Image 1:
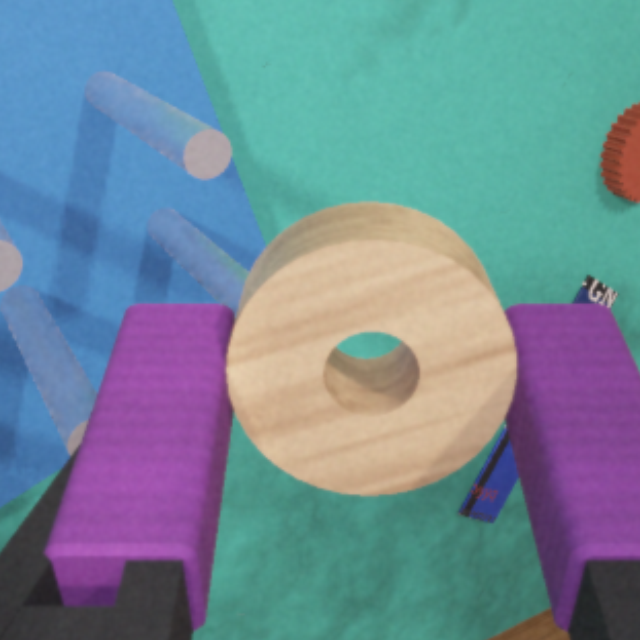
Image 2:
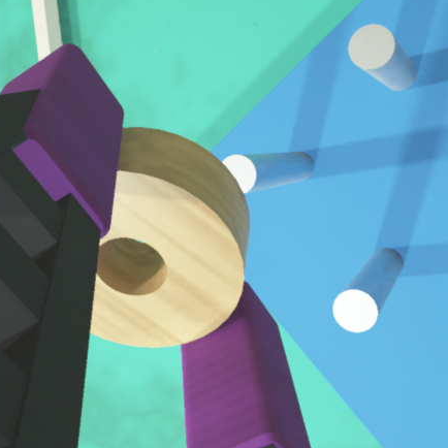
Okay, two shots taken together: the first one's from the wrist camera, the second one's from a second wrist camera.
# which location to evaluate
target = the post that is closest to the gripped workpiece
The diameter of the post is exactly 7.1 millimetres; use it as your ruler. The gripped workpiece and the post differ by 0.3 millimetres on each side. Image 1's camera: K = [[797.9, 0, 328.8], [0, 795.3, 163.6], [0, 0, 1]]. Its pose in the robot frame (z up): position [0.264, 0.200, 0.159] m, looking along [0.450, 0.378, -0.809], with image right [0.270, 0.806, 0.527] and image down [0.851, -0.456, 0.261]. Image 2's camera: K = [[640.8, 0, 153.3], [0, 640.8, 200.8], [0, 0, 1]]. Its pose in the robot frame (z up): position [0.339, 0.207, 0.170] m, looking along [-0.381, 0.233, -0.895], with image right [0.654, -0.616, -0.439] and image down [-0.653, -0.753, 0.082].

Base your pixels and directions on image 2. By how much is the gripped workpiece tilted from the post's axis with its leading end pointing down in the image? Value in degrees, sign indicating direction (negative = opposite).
-31.1
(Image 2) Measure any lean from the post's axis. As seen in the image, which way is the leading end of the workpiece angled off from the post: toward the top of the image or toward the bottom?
top
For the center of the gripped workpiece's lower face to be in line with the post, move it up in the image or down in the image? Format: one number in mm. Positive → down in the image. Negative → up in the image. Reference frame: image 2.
-3.5
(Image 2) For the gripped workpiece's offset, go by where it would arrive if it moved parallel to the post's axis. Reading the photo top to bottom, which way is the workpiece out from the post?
Toward the bottom
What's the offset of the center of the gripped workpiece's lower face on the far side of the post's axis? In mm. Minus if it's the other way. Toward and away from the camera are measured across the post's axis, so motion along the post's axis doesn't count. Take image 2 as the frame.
-4.1
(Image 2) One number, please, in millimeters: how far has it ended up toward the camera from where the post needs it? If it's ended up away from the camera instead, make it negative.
+4.1 mm
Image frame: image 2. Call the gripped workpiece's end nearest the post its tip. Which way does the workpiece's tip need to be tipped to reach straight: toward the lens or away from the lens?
Toward the lens, by 6.8°.
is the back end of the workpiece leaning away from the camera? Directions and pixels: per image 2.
no
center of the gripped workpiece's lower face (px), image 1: [366, 320]
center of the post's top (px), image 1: [207, 154]
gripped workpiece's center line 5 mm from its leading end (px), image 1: [369, 349]
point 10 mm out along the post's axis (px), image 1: [239, 174]
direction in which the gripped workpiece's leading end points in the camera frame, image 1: [0.00, -0.29, 0.96]
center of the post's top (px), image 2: [236, 174]
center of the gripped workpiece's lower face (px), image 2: [147, 216]
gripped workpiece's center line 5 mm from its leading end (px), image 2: [138, 243]
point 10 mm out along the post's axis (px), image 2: [217, 177]
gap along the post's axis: 45.0 mm
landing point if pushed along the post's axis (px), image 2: [262, 190]
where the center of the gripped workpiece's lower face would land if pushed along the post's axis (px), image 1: [179, 182]
